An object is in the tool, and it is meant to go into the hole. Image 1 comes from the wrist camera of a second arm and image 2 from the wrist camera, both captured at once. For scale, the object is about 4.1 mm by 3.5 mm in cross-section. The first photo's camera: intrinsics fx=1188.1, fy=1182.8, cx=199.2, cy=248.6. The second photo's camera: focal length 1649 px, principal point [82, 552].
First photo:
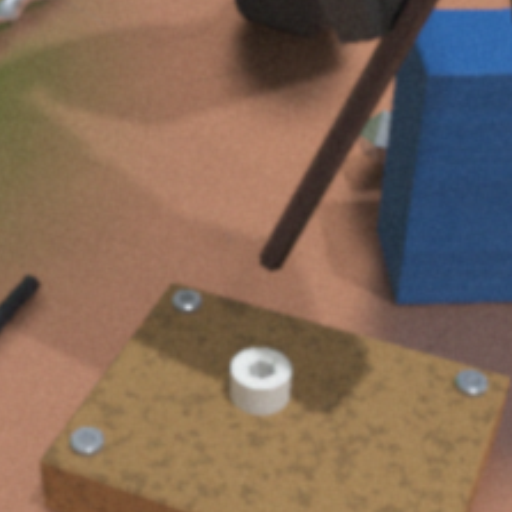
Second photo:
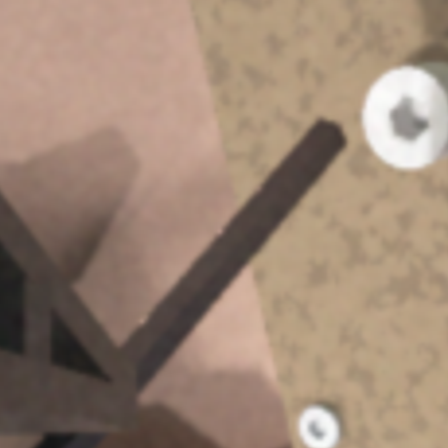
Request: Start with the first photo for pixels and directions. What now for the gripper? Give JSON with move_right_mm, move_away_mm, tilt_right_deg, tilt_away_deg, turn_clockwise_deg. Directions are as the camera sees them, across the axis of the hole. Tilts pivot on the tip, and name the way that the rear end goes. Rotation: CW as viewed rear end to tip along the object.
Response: {"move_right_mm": -0.5, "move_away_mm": -3.0, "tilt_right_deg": -19, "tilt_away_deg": 8, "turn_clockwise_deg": -2}
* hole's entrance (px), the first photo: [261, 368]
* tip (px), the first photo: [269, 263]
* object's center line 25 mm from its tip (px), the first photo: [335, 149]
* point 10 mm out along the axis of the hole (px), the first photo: [263, 321]
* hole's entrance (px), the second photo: [407, 118]
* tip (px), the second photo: [328, 135]
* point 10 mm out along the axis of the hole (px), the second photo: [355, 133]
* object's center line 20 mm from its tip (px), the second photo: [227, 255]
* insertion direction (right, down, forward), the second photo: [0.63, -0.33, 0.70]
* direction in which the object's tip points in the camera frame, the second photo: [0.51, -0.64, 0.57]
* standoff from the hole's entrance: 19.3 mm
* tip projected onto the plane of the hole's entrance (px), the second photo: [432, 106]
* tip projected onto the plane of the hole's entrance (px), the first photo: [264, 355]
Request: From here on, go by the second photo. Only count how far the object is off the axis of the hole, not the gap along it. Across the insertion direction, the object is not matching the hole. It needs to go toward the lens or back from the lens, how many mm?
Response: Back from the lens, 3.0 mm.
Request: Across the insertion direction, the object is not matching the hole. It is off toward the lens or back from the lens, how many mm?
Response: Toward the lens, 3.0 mm.
